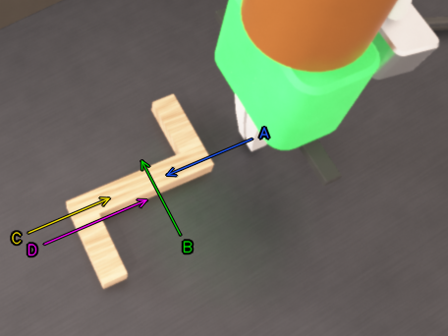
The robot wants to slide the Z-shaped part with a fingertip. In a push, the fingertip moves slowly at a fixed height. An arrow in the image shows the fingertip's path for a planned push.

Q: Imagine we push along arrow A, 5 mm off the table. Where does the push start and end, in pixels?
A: From [252, 138] to [167, 175]

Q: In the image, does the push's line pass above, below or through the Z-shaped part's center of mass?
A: Through it

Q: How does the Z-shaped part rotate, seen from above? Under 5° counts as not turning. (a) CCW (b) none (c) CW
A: b
